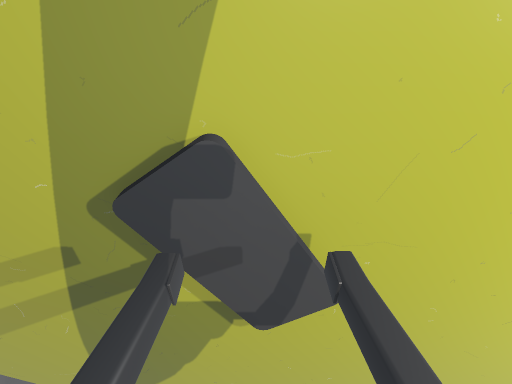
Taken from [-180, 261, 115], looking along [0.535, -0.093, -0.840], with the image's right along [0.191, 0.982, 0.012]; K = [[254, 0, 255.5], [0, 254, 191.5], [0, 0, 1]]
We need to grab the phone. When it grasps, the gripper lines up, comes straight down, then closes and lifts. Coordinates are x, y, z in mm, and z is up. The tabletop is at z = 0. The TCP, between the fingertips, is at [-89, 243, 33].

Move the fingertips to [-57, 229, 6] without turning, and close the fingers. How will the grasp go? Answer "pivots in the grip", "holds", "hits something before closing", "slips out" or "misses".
hits something before closing
